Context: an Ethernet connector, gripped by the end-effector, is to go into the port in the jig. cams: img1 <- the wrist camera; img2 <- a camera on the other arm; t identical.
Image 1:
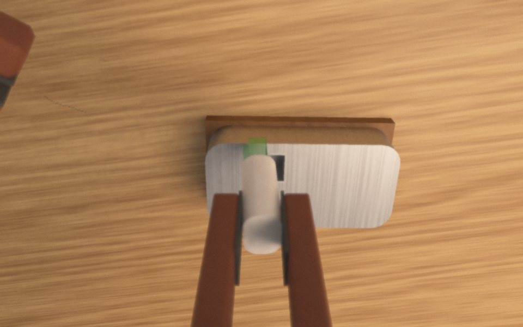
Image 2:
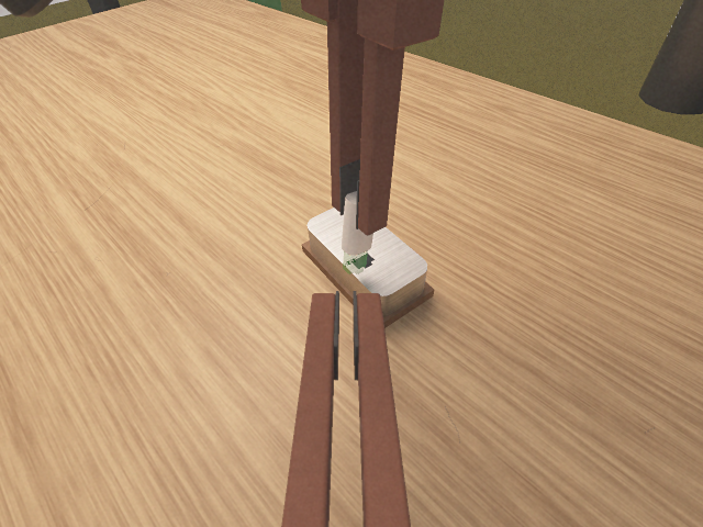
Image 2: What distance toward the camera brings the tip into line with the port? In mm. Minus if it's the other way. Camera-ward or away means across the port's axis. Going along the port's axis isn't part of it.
-14
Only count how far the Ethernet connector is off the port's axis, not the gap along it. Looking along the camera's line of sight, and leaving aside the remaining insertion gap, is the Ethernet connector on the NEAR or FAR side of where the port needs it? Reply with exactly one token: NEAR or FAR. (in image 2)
NEAR
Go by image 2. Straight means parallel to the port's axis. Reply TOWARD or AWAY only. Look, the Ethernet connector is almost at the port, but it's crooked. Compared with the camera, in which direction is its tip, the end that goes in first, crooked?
TOWARD
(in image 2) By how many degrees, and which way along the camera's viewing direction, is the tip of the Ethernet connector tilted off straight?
8° toward the camera
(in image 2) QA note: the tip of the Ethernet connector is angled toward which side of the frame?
Left
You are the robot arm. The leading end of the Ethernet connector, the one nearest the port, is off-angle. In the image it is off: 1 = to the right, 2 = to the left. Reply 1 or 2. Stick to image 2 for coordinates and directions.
2
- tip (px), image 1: (257, 149)
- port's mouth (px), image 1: (275, 168)
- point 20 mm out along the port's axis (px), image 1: (277, 191)
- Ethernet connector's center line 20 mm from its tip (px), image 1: (259, 181)
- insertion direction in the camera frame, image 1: [0.00, -0.44, 0.90]
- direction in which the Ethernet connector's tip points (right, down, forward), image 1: [-0.04, -0.59, 0.81]
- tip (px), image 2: (354, 268)
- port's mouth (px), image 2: (363, 261)
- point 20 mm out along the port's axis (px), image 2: (363, 237)
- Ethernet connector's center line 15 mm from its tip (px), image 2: (356, 247)
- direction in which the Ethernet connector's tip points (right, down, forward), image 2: [-0.07, 0.76, 0.64]
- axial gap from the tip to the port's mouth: 9 mm
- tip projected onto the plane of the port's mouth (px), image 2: (354, 278)
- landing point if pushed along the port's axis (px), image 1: (257, 140)
